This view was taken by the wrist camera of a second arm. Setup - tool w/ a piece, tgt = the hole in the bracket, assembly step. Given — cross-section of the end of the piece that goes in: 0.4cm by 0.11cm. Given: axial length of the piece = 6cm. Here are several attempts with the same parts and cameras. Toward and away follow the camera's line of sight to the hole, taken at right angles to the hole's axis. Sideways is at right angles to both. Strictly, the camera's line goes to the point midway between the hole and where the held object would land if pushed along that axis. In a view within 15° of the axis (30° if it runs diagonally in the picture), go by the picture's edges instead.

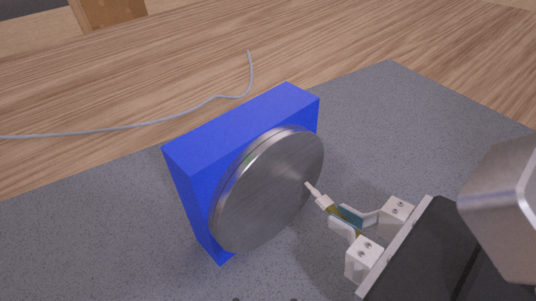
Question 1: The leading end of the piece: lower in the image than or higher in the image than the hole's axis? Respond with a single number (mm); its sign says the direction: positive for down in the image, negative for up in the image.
-6.0
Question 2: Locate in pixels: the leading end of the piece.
(305, 182)

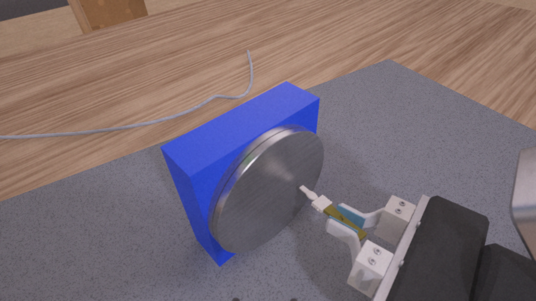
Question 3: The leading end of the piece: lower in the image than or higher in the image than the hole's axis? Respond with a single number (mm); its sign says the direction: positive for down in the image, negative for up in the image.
-1.1
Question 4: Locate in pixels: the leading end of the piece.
(301, 186)

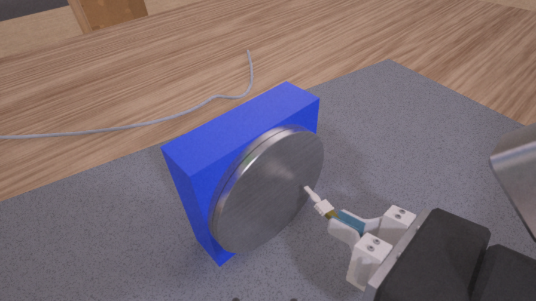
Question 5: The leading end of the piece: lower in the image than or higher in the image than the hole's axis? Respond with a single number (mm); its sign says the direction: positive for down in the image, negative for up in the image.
-3.2
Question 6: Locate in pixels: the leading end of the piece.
(305, 186)

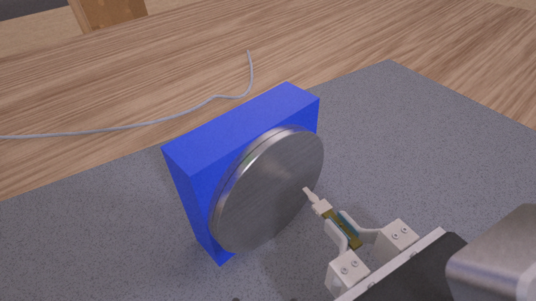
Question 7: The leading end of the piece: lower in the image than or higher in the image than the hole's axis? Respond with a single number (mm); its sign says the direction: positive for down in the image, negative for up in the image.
-1.8
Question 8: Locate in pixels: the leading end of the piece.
(304, 188)
